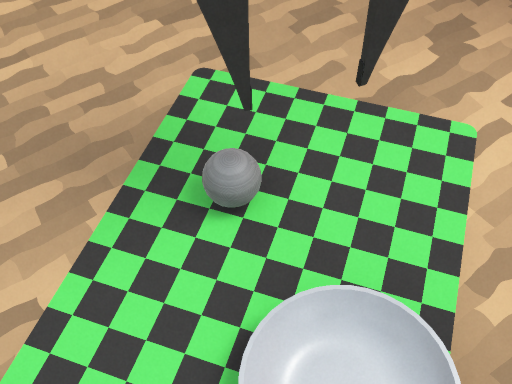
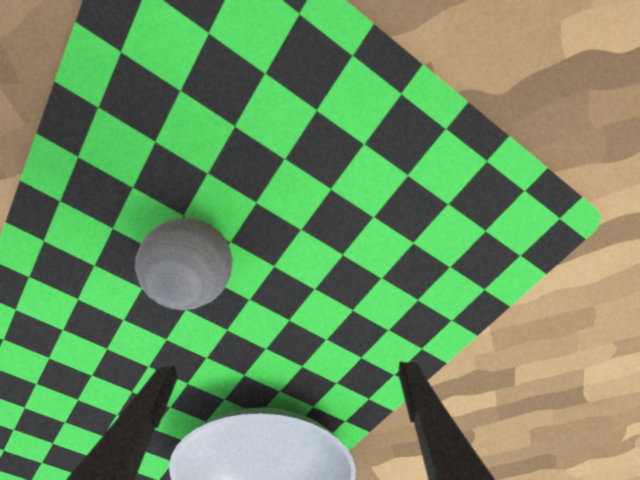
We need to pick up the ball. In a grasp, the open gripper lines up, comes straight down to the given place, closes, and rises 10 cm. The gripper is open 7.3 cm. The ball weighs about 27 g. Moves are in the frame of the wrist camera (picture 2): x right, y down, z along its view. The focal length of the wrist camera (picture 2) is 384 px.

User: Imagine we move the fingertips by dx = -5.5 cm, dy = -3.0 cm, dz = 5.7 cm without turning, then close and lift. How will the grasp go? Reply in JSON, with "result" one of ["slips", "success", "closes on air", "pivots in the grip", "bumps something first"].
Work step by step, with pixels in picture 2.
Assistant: Open fingertips: (106, 268) and (259, 265)
Their height above the table: 2.4 cm
Way in: clear.
The fingers overlap it by 2.0 cm from their tips.
Width at the pads: 4.3 cm
Once gripped, the pads press on it about 10° from head-on.
Weight: about 27 g
Center of mass: (185, 263), 0.2 cm horizontally from the middle of where it's gripped
The pads can hold that.
Answer: {"result": "success"}
